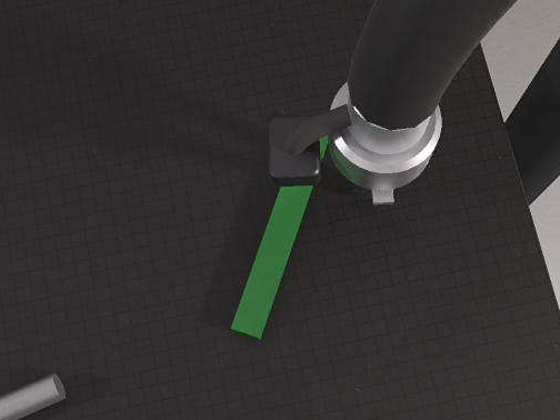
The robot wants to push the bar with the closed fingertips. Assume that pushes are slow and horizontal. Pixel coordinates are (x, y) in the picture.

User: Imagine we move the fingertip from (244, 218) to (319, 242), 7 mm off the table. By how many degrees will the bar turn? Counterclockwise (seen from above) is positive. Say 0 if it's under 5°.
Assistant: 21
